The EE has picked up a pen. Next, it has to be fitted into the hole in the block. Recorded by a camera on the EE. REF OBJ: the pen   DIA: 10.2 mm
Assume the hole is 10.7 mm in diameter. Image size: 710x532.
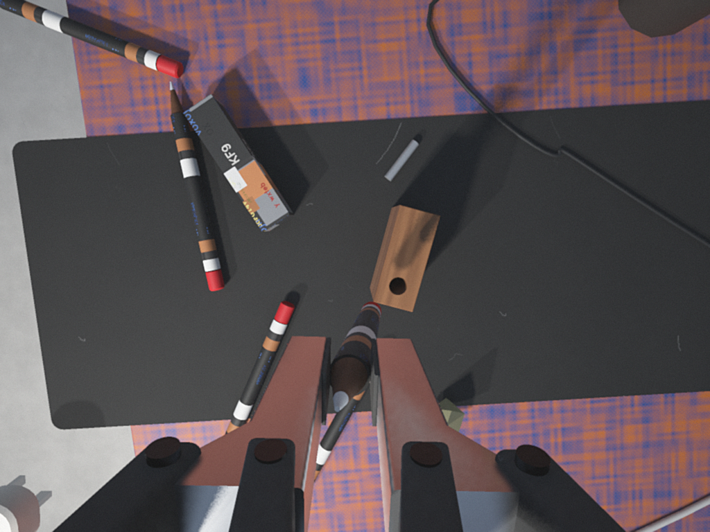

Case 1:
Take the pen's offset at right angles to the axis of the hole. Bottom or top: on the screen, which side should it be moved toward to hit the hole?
top

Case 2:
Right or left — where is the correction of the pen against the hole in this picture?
Right

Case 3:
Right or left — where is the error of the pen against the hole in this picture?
Left

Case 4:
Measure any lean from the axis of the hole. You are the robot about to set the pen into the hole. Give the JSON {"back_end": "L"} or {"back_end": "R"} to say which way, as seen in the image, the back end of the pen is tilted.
{"back_end": "L"}

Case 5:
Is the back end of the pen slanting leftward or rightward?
It slants leftward.

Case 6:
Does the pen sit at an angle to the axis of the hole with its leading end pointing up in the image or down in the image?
Down

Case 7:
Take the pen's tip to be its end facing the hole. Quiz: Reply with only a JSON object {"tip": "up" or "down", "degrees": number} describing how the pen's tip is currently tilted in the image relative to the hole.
{"tip": "down", "degrees": 5.0}
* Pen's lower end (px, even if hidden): [371, 310]
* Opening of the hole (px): [398, 286]
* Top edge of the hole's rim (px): [398, 277]
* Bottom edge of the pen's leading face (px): [371, 318]
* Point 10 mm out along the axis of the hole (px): [400, 288]

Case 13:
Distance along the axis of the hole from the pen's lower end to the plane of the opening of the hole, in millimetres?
Can't tell exactly from nearly end-on: probably 9 to 34 mm. A look from the side would settle it.
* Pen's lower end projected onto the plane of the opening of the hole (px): [369, 302]
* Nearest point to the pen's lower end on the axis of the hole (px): [403, 293]
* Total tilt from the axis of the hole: 7.3 degrees
